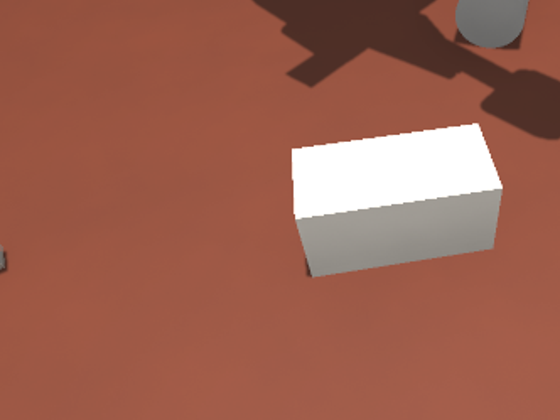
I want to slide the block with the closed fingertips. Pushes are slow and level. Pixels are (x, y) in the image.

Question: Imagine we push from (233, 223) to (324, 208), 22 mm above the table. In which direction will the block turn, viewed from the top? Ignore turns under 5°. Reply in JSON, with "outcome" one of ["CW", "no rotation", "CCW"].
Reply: {"outcome": "no rotation"}
